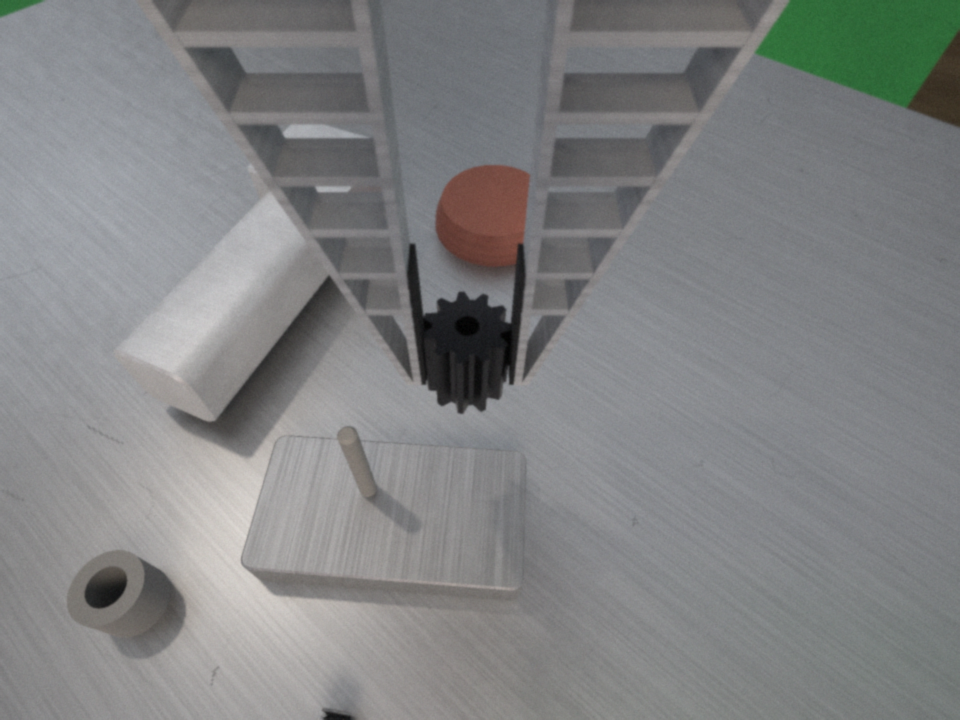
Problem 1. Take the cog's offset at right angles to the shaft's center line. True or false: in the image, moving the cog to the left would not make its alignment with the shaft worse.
True

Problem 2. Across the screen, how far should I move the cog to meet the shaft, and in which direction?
33.1 mm to the left

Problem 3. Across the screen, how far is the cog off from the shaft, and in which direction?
33.1 mm to the right

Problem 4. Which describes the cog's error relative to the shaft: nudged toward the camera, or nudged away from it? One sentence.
It's nudged away from the camera.

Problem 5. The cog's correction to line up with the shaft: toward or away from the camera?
Toward

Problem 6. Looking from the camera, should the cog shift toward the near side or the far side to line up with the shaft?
Near side
